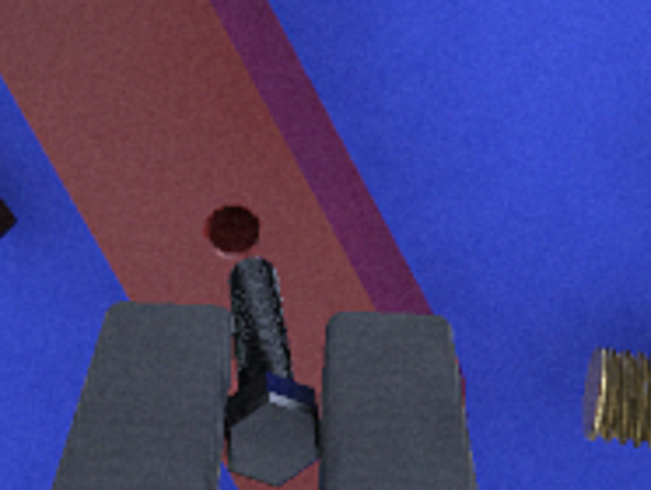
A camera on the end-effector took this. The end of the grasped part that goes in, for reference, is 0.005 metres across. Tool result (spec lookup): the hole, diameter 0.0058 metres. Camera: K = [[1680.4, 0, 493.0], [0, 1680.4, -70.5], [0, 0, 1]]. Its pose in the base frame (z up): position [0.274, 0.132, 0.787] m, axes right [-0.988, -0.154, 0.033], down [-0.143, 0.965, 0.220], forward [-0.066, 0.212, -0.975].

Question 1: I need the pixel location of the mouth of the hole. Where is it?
[233, 231]
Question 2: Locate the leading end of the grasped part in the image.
[253, 278]
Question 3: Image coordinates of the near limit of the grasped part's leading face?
[259, 256]
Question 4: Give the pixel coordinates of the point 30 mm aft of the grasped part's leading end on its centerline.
[273, 442]
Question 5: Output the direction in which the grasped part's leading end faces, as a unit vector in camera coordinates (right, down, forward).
[-0.19, -0.25, 0.95]
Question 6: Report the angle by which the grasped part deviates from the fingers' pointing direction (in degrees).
6.5°
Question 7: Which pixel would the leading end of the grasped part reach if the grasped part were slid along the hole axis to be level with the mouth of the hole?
[271, 203]
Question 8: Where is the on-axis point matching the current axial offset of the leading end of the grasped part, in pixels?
[209, 309]
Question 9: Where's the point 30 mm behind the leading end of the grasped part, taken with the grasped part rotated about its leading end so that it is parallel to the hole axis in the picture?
[213, 433]
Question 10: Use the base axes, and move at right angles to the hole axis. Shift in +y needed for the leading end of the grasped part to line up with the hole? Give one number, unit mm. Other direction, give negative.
+3.9
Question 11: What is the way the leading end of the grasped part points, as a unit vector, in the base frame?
[0.16, -0.01, -0.99]
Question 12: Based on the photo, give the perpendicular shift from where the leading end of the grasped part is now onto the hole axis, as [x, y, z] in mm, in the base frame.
[3.8, 3.9, 0.0]
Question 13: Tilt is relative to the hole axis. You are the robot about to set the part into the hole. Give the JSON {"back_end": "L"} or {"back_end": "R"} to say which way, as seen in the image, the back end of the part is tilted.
{"back_end": "R"}
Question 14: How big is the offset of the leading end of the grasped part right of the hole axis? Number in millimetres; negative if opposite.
+3.3
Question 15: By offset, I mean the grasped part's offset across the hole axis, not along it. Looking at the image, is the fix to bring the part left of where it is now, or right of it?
The fix is to bring it left.
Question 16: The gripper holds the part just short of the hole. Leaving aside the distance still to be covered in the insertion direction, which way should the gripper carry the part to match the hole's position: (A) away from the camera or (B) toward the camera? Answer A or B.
A
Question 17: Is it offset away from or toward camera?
Toward
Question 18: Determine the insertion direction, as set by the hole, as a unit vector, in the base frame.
[0.00, 0.00, -1.00]
